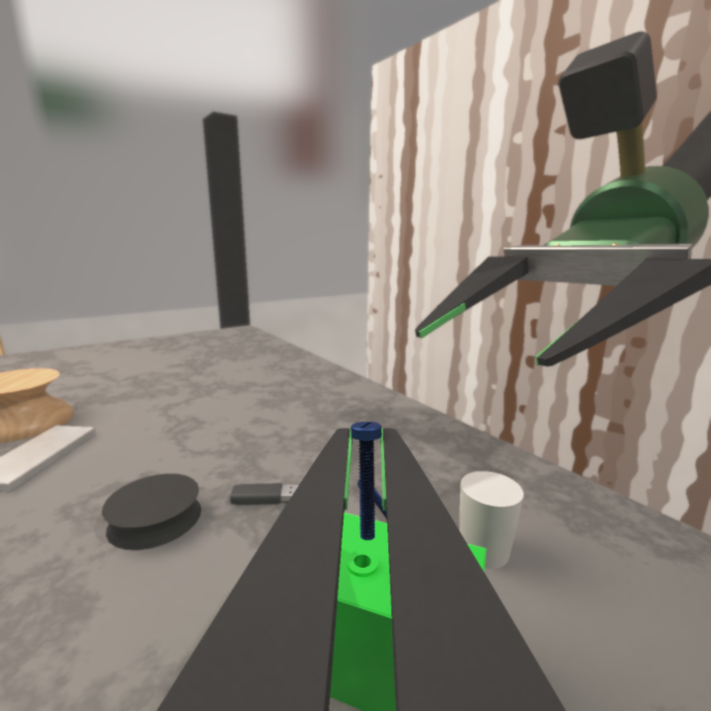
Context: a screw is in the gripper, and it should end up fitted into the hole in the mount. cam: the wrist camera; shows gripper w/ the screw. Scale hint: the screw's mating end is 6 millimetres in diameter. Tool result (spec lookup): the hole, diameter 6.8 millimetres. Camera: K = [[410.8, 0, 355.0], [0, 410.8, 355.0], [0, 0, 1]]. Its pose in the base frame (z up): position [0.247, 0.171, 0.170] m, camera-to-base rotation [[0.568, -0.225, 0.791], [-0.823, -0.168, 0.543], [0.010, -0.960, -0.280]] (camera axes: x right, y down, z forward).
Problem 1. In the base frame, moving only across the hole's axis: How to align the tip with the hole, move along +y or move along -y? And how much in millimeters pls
+y, 2 mm
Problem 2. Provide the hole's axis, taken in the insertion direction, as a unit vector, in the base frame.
[0.00, 0.00, -1.00]
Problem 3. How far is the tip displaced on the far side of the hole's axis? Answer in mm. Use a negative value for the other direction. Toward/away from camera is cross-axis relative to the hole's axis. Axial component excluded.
0
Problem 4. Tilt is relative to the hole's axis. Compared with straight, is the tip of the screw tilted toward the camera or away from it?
The tip is tilted 11° toward the camera.
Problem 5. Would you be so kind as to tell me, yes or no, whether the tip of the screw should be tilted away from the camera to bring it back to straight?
Yes
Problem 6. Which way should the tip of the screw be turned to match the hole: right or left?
Left
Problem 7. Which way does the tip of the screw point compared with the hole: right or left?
Right
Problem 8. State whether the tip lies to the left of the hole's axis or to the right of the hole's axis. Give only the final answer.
right
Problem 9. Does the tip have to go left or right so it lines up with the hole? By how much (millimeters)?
left, 2 mm
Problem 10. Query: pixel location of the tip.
(367, 536)
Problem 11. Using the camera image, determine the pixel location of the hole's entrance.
(362, 561)
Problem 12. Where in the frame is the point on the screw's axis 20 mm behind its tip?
(366, 485)
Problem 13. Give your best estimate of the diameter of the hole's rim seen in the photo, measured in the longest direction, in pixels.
18 px
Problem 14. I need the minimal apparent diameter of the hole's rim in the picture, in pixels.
13 px
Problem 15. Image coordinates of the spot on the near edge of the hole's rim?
(362, 567)
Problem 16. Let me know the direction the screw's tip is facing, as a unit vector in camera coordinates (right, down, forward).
[0.01, 1.00, 0.09]
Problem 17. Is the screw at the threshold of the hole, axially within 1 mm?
no
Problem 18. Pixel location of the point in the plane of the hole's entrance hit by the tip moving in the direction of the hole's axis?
(367, 561)
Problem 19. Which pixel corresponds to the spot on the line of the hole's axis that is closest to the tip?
(363, 536)
